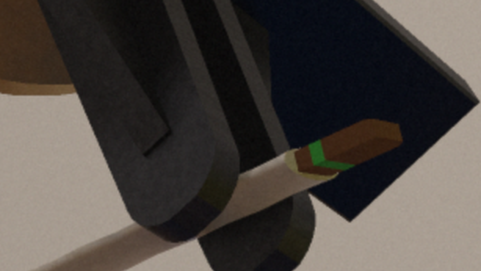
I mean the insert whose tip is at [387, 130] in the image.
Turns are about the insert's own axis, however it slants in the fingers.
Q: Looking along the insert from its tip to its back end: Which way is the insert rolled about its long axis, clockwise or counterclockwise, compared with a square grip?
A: counterclockwise
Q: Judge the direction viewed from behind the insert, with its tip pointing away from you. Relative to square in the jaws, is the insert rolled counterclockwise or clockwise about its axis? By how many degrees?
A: clockwise, 24°
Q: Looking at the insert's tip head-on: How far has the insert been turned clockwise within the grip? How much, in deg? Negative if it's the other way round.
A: -24
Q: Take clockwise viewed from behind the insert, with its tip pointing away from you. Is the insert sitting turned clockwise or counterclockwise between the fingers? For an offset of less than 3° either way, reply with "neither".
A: clockwise
